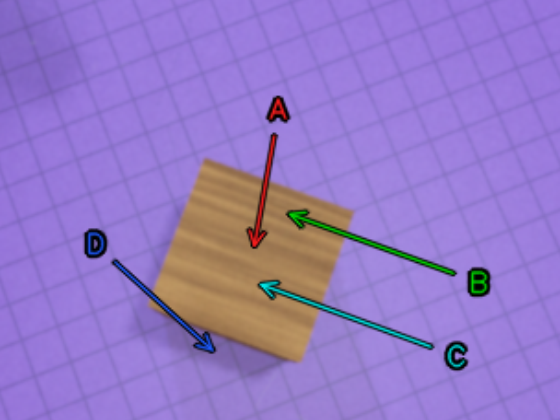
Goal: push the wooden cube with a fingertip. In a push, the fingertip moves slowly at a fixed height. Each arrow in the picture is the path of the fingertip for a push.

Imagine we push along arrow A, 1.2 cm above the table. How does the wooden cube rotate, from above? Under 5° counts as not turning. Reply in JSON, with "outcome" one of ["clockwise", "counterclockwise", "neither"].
{"outcome": "neither"}
